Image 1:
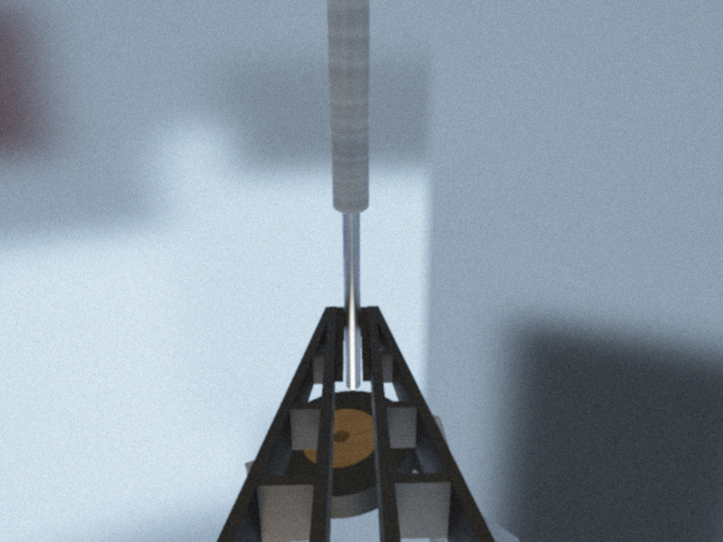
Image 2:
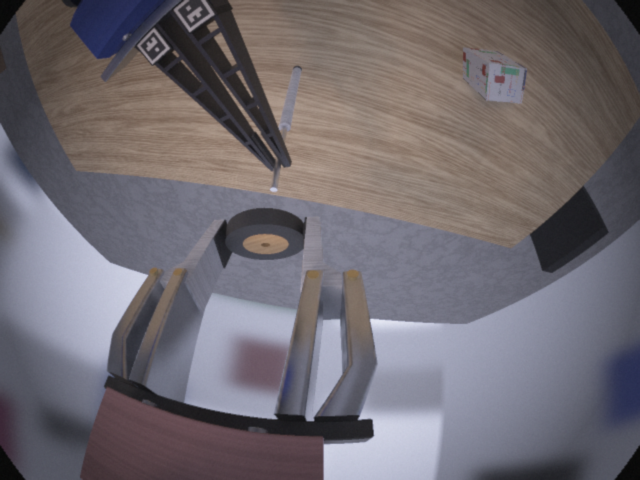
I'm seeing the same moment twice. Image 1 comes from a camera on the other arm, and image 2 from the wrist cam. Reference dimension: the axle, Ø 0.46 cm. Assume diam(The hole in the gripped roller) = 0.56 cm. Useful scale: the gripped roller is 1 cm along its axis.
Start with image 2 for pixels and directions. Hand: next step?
Swing the gripped roller's back end 6° left and 6° farther from the camera, pivoting on its leading end. Move the gripped roller 0.13 cm right and 0.52 cm closer to the camera. Then slide it straight on.
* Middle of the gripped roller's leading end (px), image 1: (341, 436)
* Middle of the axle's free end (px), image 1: (353, 384)
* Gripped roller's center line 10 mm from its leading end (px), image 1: (345, 458)
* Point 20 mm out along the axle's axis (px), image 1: (353, 432)
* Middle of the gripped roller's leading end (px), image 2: (265, 229)
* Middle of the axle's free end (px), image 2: (273, 189)
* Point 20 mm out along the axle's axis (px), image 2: (269, 218)
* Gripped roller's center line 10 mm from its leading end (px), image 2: (265, 244)
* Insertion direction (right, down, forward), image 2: [0.03, -0.93, 0.37]
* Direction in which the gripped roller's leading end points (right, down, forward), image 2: [-0.09, -0.89, 0.44]
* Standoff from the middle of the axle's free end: 2.51 cm
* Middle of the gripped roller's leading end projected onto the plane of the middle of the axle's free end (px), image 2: (271, 193)
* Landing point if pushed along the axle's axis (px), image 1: (339, 377)
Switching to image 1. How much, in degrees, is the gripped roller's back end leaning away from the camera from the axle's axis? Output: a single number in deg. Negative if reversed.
-1
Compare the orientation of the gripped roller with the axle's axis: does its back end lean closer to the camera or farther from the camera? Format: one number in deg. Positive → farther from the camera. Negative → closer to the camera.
-1
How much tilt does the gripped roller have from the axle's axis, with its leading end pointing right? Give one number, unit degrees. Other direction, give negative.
-8
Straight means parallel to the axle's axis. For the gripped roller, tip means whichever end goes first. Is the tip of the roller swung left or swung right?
It's swung left.
